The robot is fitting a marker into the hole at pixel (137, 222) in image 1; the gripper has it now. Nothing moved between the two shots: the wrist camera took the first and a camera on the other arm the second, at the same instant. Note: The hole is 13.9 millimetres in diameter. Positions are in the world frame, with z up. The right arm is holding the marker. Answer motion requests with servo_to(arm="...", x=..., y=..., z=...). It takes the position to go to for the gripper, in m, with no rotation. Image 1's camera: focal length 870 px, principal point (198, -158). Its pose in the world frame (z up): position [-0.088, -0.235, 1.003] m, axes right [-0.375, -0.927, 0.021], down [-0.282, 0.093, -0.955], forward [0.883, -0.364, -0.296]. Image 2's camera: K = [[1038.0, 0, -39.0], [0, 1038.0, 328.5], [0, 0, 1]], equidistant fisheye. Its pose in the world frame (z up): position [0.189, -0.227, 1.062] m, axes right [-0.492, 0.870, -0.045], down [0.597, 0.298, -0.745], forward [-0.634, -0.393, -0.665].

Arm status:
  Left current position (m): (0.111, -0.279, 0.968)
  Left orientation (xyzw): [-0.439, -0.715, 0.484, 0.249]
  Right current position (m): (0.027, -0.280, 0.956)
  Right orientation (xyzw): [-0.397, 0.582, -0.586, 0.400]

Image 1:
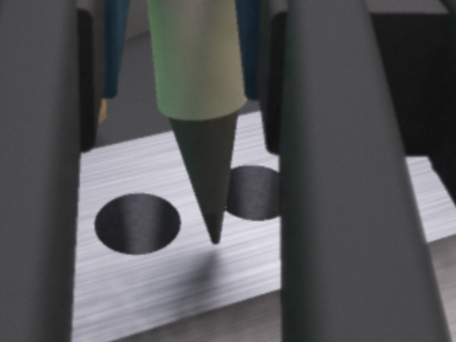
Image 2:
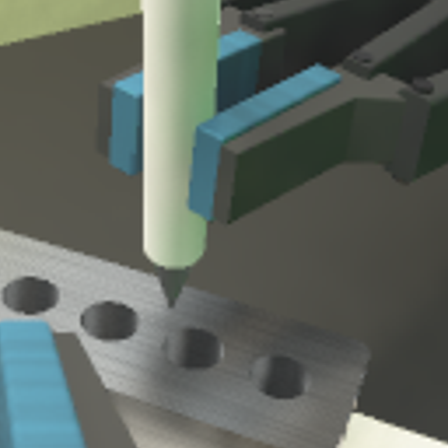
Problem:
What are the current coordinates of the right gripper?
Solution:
(0.027, -0.280, 0.956)
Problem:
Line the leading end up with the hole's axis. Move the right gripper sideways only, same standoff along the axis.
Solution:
servo_to(arm="right", x=0.037, y=-0.271, z=0.956)
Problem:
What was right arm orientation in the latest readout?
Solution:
[-0.397, 0.582, -0.586, 0.400]
